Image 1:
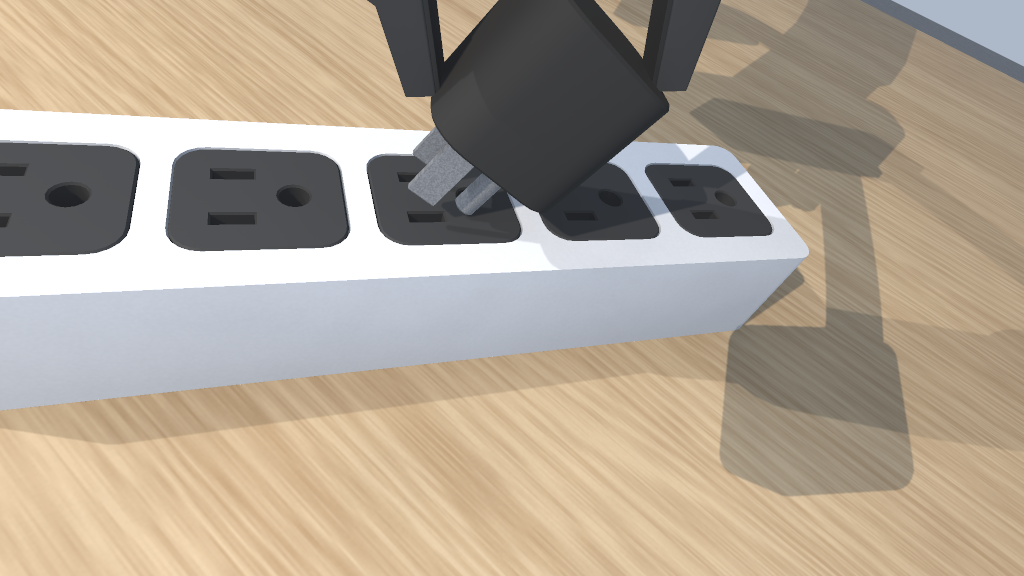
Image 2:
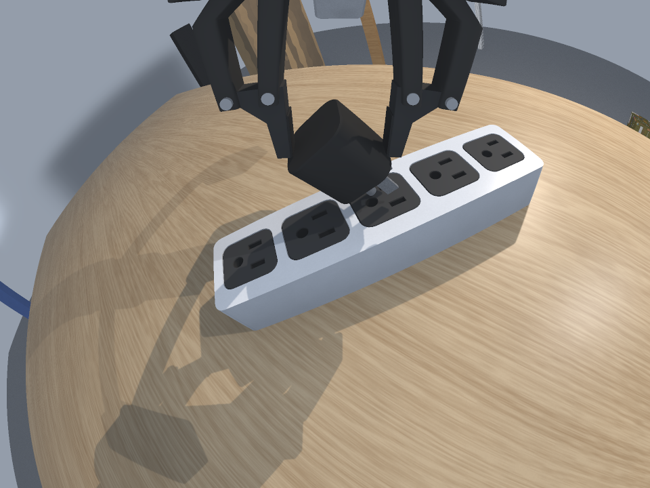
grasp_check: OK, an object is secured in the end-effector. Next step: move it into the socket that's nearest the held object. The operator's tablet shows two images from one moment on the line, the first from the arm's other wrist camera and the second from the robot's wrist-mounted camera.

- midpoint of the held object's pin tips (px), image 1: [441, 192]
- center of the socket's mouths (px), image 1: [444, 196]
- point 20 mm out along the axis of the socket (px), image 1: [461, 118]
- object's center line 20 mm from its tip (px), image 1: [507, 128]
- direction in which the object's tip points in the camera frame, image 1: [-0.70, 0.54, 0.47]
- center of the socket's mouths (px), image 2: [382, 197]
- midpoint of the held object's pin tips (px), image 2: [382, 186]
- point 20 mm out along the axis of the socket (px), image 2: [375, 165]
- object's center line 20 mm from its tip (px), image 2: [355, 165]
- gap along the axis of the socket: 4.0 mm
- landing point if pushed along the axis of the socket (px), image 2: [383, 191]
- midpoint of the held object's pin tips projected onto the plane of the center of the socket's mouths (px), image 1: [438, 206]

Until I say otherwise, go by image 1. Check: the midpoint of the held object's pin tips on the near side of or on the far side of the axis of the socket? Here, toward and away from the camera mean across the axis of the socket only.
near side

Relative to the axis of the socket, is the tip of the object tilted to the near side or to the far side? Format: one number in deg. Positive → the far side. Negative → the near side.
-8

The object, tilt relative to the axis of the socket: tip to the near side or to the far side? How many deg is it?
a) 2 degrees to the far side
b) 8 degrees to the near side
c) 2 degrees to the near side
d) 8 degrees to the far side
b

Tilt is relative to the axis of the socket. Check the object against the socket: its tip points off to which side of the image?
Left

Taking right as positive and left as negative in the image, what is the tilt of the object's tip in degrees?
-29°

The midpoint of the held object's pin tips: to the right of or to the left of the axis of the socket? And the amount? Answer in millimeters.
0.9 mm left

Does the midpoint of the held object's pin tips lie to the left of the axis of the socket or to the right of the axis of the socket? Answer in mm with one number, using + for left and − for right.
0.9

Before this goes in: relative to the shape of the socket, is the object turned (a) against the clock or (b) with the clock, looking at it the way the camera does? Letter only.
b

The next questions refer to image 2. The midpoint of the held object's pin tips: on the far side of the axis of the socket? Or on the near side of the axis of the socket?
far side
